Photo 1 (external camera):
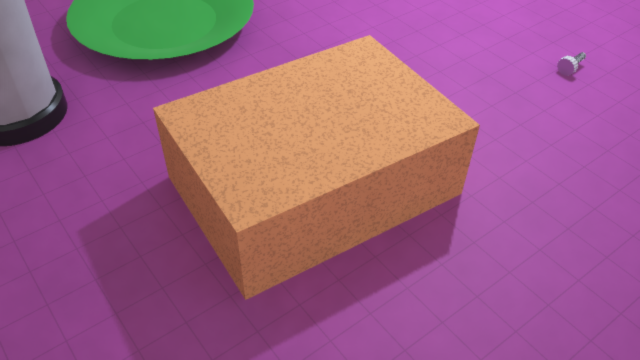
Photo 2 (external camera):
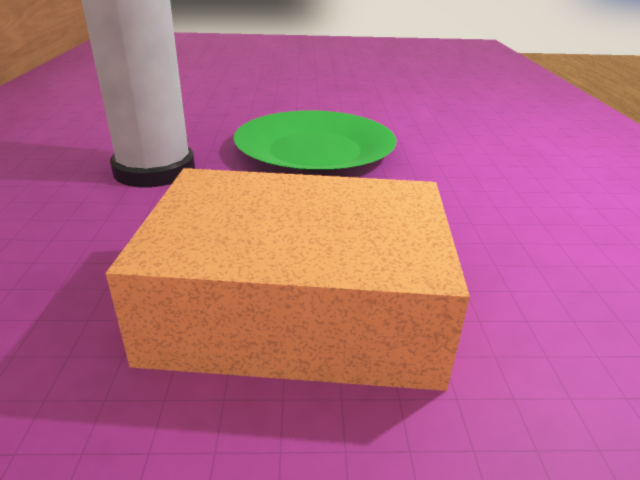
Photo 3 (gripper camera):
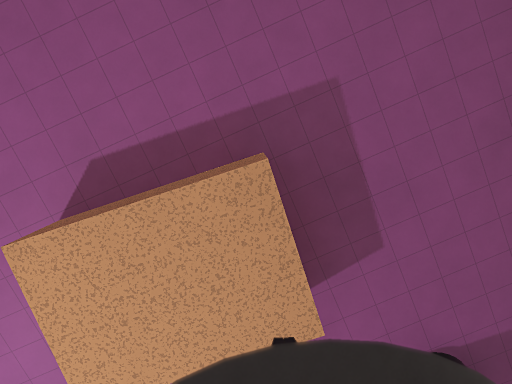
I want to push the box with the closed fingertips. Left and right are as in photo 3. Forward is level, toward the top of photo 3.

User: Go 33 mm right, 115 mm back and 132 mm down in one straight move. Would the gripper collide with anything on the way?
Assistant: No
